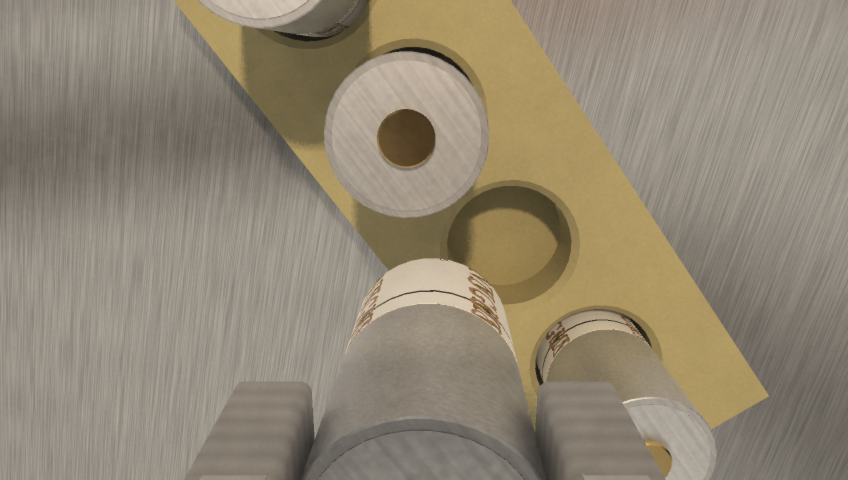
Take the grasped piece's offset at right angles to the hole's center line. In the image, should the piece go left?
No
